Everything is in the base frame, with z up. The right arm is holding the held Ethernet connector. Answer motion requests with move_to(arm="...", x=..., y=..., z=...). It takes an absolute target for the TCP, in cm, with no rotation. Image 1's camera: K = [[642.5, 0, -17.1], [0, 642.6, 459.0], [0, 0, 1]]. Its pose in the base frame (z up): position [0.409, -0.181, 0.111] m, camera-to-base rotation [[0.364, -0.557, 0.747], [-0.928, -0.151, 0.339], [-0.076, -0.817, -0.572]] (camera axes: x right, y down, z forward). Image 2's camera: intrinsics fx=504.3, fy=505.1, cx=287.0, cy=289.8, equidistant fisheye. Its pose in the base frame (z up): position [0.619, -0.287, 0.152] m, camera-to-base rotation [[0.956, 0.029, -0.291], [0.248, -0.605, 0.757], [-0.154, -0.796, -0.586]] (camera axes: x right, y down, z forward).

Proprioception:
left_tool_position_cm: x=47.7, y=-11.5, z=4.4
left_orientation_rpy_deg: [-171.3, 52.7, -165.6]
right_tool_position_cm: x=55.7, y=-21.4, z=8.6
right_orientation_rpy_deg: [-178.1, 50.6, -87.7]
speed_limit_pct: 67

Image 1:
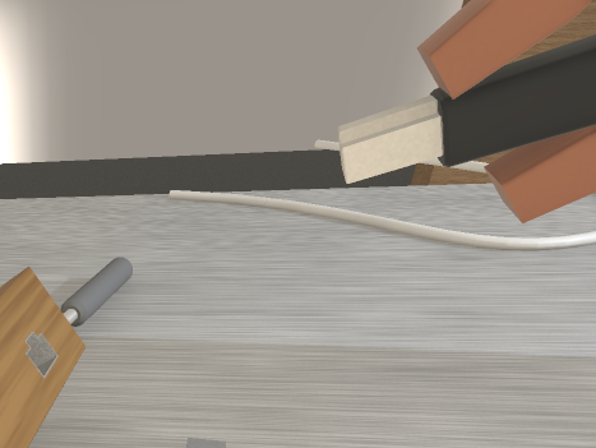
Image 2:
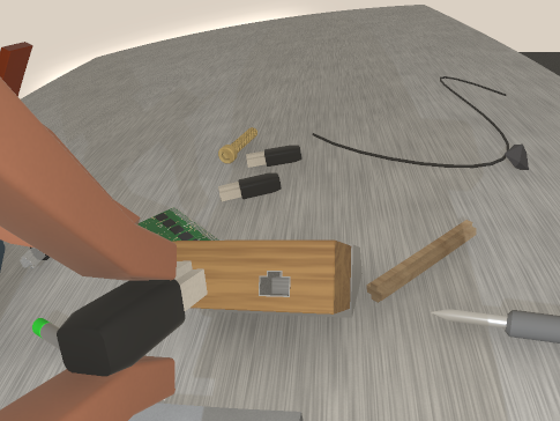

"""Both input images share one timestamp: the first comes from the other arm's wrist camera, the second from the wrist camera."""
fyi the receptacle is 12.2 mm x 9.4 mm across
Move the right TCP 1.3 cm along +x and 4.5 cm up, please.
move_to(arm="right", x=57.0, y=-21.4, z=13.1)
